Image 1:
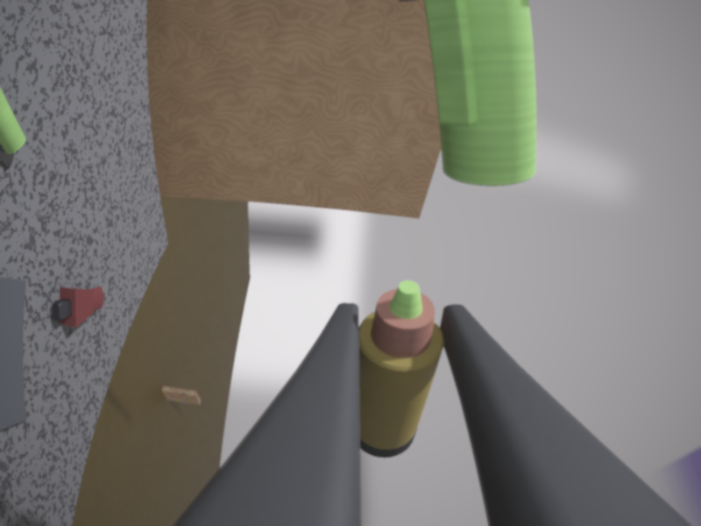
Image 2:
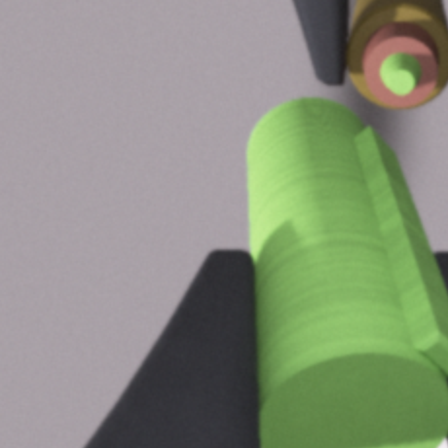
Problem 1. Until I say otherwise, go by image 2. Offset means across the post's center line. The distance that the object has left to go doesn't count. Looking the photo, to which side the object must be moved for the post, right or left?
Right

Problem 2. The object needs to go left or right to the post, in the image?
Right

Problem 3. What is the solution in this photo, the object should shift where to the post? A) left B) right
B

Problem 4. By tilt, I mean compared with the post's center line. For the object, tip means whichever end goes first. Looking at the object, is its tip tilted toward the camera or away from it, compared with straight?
toward

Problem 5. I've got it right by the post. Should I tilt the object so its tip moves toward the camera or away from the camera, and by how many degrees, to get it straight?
Tip away from the camera, 4°

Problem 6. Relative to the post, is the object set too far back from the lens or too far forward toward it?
Too far back from the lens, 3.8 mm.

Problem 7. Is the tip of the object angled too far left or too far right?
Too far left

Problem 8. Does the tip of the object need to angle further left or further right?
Further right

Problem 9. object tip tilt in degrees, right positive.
-11
